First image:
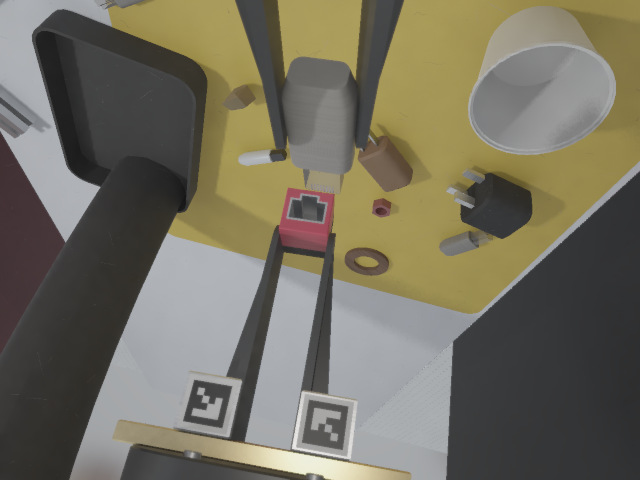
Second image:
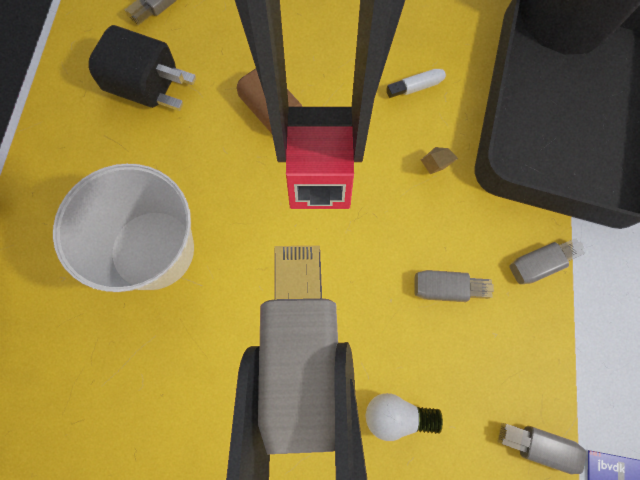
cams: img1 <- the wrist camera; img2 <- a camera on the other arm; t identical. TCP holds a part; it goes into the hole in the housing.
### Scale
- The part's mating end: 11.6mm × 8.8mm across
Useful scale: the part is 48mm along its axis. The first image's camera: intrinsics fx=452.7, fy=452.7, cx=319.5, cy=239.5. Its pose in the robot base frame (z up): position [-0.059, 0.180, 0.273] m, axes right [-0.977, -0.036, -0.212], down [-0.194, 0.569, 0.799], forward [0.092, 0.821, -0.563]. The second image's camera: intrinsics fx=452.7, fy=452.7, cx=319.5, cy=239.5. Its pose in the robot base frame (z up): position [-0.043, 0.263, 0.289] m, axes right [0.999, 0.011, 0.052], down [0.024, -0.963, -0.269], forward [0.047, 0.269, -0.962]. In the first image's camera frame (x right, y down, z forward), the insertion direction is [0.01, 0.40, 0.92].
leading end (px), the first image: (324, 183)
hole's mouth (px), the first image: (307, 210)
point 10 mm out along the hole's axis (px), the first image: (306, 197)
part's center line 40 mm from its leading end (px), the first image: (319, 97)
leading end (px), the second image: (297, 250)
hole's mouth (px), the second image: (320, 193)
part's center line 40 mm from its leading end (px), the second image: (300, 413)
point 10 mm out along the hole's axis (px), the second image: (320, 225)
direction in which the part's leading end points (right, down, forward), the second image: [-0.04, -0.90, 0.43]
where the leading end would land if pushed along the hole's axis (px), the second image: (298, 198)
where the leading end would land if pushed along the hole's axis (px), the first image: (324, 206)

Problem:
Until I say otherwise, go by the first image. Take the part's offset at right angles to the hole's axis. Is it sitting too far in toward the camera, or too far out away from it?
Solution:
Too far out away from it

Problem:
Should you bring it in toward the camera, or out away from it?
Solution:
In toward the camera

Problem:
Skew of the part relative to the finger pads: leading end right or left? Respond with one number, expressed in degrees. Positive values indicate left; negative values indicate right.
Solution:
-2

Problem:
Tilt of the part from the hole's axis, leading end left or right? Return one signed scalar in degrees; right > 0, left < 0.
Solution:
2

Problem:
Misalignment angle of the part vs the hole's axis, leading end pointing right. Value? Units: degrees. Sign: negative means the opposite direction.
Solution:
2

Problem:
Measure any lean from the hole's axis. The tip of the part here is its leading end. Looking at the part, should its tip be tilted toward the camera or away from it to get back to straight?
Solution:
away

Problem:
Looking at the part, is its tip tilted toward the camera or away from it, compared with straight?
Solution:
toward

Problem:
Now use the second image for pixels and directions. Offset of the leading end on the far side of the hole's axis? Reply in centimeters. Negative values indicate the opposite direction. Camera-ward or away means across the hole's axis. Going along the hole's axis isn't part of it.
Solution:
0.3

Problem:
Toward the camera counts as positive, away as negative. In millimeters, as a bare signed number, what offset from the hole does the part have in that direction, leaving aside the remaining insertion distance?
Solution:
-3
